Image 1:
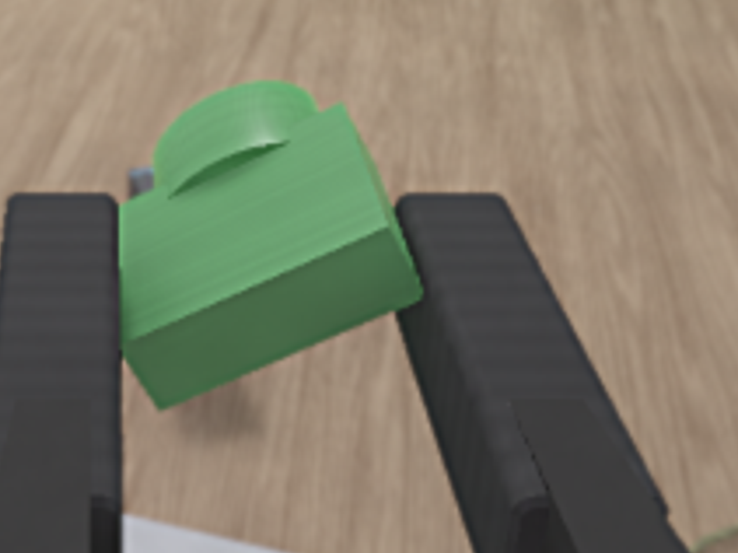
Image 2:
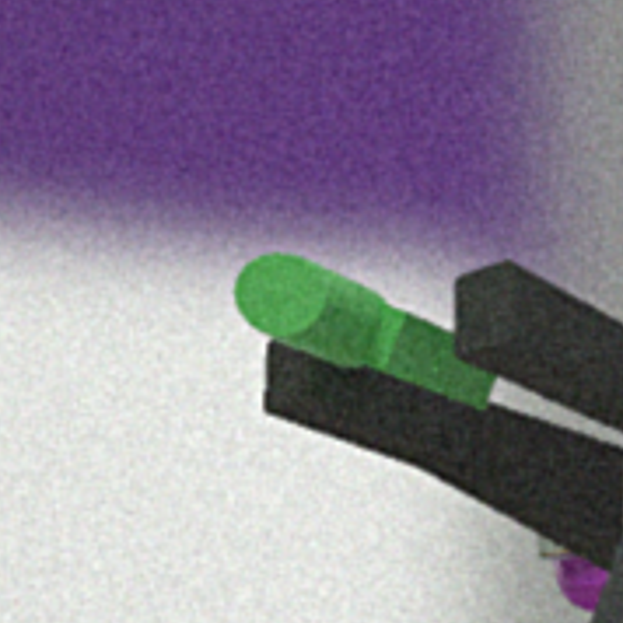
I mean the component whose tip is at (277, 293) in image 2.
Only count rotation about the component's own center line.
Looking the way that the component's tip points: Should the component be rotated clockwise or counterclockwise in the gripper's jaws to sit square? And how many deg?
29° clockwise
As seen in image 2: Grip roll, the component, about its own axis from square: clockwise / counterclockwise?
Clockwise
